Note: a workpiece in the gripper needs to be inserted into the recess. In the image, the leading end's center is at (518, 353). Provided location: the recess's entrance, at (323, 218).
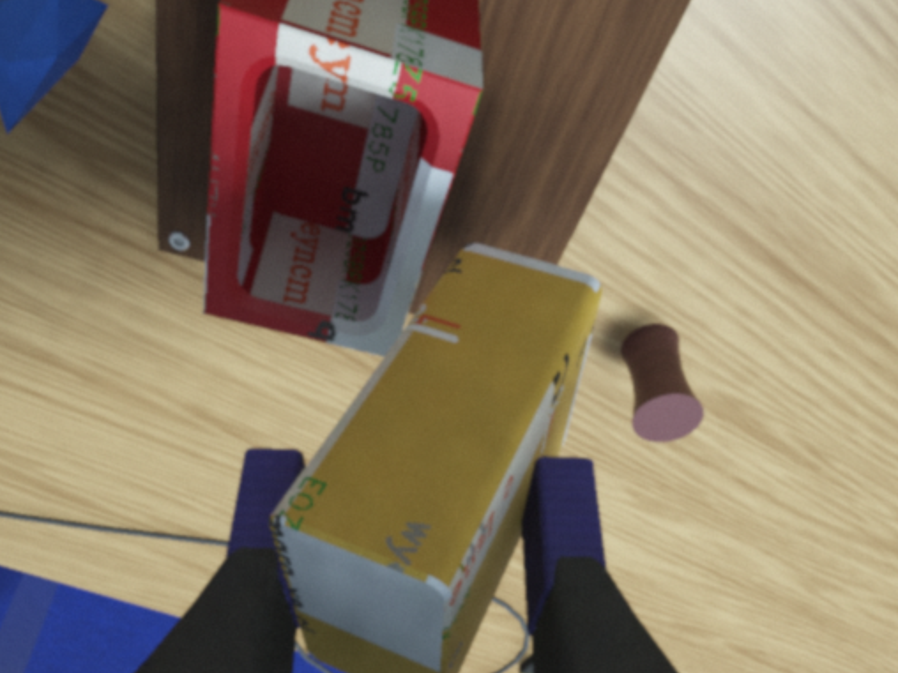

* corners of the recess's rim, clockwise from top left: (256, 61), (434, 117), (371, 332), (234, 299)
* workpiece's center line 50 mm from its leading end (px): (400, 564)
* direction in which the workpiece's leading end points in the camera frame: [0.42, -0.73, 0.53]
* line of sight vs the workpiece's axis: 44 degrees
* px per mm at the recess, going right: 5.6
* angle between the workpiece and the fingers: 24 degrees
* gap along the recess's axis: 14.8 mm
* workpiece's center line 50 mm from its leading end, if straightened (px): (535, 587)
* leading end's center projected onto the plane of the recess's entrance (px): (514, 303)
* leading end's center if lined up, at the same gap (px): (312, 267)

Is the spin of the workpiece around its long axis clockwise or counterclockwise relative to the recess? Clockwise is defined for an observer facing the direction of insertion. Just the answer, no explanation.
counterclockwise

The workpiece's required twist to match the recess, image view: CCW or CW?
CW

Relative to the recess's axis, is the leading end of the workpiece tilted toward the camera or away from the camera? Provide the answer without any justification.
toward

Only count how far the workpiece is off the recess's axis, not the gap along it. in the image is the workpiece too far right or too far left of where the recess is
too far right

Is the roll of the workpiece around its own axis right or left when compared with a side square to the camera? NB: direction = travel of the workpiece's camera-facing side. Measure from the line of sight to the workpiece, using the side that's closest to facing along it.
left

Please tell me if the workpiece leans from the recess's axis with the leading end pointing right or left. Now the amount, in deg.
right, 23 degrees

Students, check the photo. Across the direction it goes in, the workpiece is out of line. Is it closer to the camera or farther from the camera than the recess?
Farther
